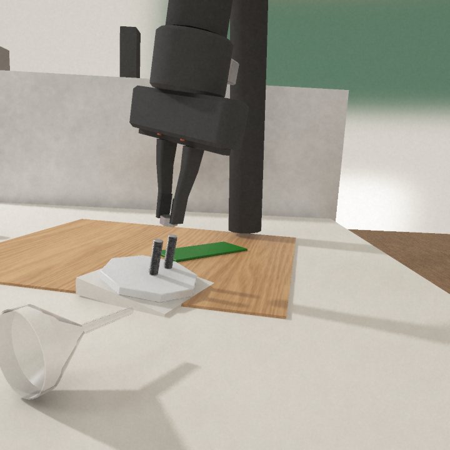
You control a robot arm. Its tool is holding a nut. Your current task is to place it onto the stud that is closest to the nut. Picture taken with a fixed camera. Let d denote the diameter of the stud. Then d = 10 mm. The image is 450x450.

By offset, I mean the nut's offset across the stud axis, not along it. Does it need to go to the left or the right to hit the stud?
right
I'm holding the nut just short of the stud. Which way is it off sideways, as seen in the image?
Left.
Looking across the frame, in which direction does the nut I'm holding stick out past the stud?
To the left.
